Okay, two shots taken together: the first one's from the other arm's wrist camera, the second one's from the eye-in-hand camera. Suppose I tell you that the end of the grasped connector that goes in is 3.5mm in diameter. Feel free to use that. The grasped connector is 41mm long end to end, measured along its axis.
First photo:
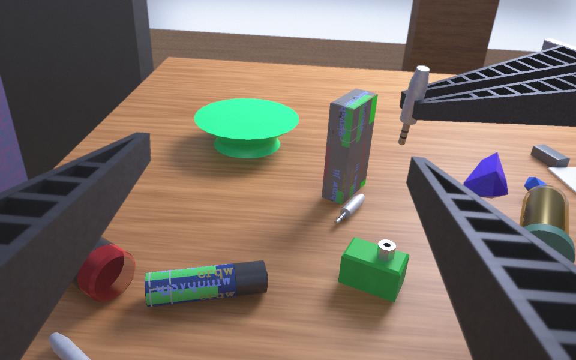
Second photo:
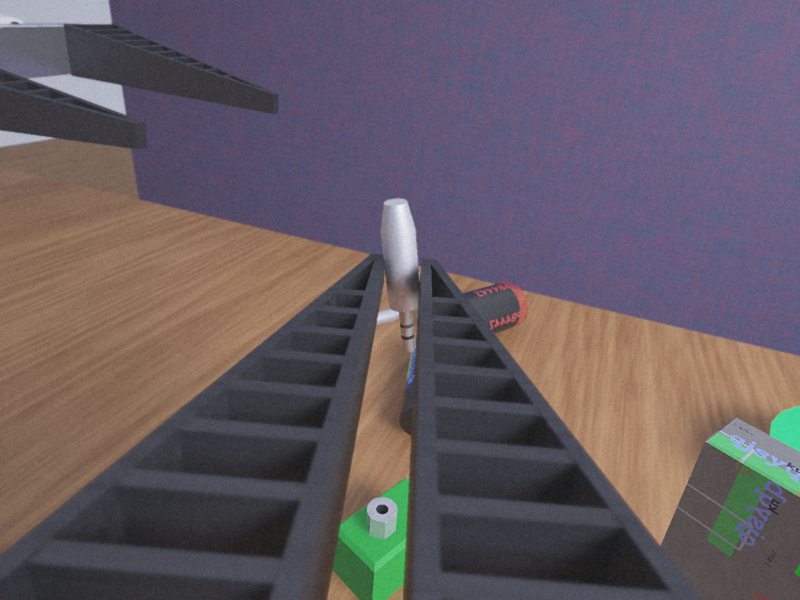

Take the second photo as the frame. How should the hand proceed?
Swing the grasped connector's upper end 8.9 degrees right, pivoting on its leading end. Move the grasped connector 4 mm left. Then guide it straight in.

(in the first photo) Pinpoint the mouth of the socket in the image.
(387, 245)

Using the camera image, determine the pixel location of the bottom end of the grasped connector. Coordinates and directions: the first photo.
(401, 143)

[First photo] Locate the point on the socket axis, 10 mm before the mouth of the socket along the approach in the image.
(389, 230)

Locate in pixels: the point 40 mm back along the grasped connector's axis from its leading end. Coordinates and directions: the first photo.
(422, 71)

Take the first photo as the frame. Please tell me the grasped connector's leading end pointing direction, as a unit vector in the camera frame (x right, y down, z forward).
[-0.10, 0.78, 0.62]

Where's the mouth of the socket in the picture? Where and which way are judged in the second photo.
(382, 509)

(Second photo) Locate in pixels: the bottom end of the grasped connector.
(408, 349)

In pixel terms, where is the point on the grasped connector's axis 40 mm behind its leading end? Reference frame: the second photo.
(395, 207)

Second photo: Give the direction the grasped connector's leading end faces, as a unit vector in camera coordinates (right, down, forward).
[0.07, 0.89, 0.46]

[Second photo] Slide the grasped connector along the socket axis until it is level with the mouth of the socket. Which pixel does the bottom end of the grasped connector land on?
(393, 510)

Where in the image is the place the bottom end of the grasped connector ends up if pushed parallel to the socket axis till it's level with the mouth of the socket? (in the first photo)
(384, 241)
